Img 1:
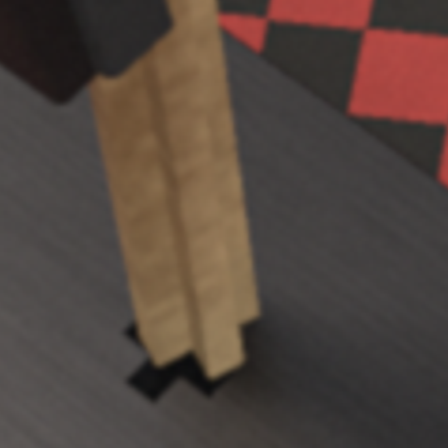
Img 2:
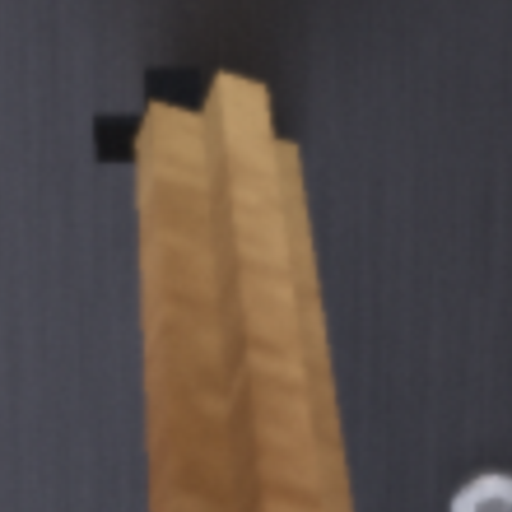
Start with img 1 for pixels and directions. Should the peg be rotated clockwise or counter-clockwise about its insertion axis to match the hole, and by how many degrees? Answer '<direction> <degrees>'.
counter-clockwise 19.4

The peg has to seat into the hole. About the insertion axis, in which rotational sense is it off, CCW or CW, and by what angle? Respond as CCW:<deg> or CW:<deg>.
CW:19.4

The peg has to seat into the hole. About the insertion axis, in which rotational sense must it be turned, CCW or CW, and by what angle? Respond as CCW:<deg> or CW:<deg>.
CCW:19.4

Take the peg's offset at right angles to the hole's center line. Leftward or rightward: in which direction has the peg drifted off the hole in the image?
Rightward

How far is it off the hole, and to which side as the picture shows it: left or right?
2.0 mm to the right

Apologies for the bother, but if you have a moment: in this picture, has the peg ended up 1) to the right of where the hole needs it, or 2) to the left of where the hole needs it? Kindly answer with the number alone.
1

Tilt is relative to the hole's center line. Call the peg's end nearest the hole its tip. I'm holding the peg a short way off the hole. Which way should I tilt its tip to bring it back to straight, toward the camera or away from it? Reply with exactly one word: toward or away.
toward

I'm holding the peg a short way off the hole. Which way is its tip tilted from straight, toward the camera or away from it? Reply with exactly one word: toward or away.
away

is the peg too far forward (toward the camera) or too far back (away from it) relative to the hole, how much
too far back, 1.4 mm

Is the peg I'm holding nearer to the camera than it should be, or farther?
It's farther than it should be.

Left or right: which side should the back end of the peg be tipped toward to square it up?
Left
